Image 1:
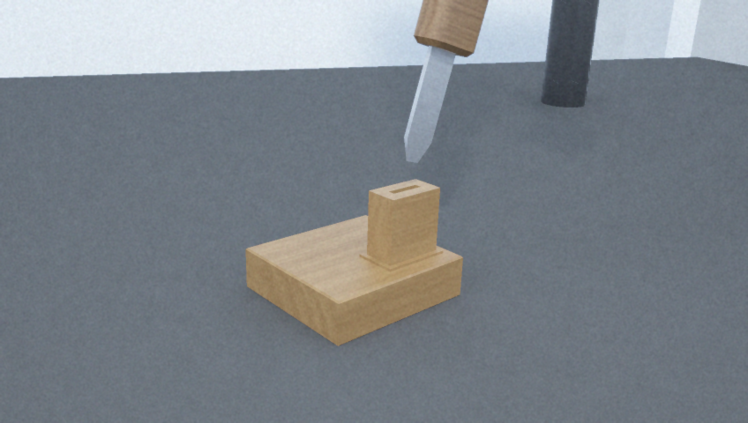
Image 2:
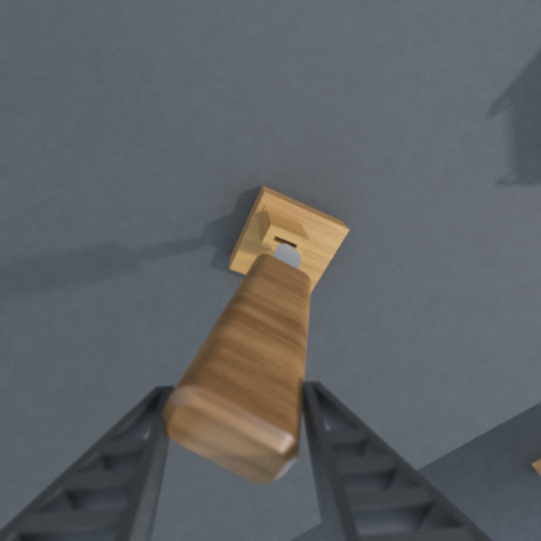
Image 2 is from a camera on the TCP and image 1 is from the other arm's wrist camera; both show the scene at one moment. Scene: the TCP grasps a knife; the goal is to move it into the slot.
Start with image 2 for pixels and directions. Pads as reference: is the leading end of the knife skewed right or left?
Right

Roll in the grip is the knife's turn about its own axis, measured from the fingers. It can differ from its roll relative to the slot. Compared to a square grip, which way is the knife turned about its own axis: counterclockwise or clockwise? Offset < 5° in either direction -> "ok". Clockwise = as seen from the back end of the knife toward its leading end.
Clockwise

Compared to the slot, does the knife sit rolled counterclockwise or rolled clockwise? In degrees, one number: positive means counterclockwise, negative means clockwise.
-1.3

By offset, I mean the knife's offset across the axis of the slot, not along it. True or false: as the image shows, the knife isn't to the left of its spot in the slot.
True

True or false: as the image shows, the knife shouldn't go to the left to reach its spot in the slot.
False

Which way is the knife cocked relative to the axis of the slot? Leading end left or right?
Right

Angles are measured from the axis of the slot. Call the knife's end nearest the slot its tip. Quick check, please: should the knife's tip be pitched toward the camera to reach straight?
Yes
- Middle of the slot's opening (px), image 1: (404, 189)
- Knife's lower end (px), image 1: (412, 161)
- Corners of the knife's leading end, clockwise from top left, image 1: (406, 160), (416, 162), (417, 162), (408, 161)
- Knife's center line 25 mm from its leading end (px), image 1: (430, 93)
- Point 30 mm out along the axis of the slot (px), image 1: (409, 108)
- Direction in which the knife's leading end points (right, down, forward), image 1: [-0.25, 0.95, 0.18]
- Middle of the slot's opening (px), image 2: (285, 242)
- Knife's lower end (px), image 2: (290, 246)
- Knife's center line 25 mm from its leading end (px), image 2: (285, 262)
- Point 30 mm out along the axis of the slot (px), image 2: (293, 268)
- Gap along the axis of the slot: 11 mm
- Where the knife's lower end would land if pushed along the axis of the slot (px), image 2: (287, 238)
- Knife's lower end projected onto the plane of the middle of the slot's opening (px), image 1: (410, 191)

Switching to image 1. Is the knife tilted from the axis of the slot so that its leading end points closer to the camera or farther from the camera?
Closer
